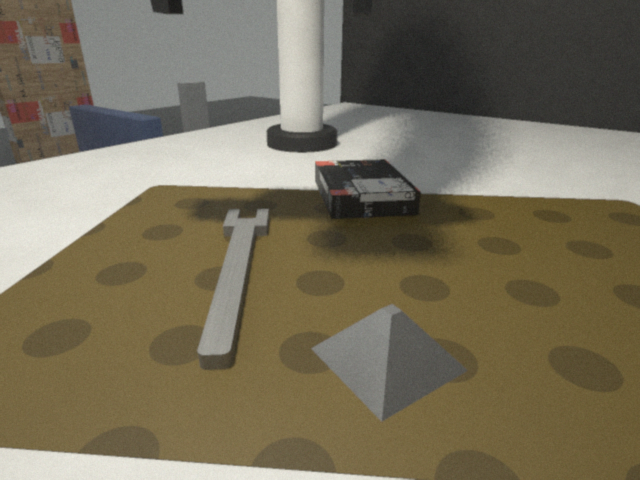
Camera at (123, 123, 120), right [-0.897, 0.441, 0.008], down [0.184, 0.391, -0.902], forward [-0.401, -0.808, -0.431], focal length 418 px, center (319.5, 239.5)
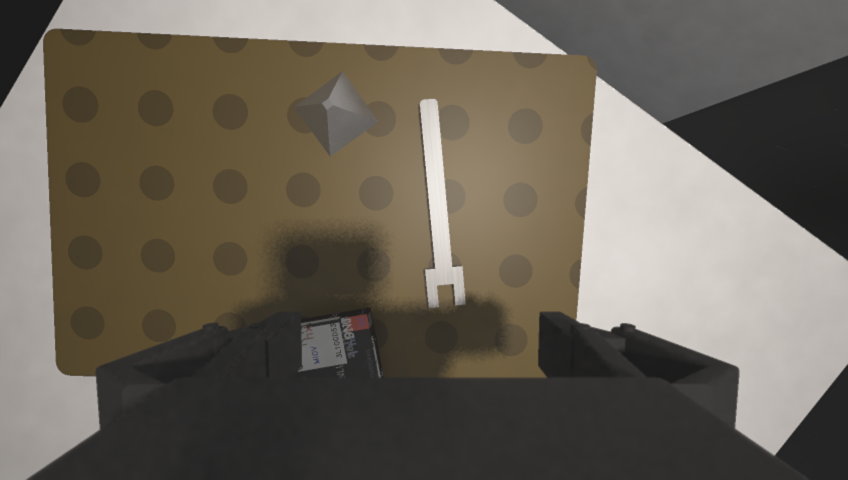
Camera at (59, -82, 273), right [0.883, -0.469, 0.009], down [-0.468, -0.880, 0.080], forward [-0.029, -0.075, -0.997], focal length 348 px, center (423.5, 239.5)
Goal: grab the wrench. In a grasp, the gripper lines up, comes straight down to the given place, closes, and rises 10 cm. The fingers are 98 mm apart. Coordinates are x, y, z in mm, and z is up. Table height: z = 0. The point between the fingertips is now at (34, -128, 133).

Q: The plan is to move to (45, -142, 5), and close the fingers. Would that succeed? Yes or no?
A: Yes

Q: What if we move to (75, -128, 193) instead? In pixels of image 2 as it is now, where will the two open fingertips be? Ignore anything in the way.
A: (364, 352) and (774, 352)

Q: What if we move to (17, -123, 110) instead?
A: (280, 329) and (485, 329)

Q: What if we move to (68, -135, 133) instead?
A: (380, 316) and (618, 316)
